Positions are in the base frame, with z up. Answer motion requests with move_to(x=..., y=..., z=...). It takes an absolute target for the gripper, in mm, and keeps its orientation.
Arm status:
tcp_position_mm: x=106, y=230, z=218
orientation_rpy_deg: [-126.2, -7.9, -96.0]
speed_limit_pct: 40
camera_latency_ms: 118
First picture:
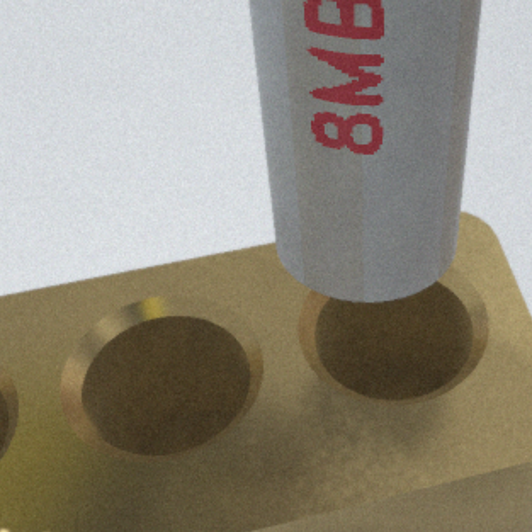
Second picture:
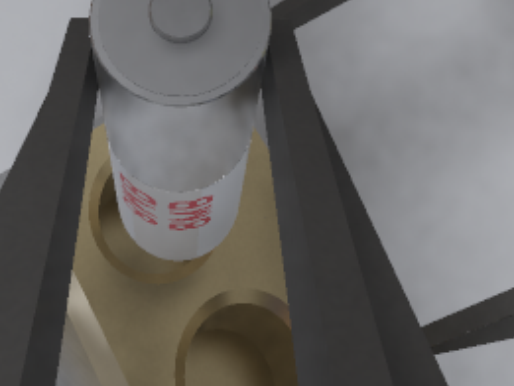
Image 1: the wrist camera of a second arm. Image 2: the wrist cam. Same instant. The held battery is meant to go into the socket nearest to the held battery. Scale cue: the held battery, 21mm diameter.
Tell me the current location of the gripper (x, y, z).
x=106, y=230, z=218
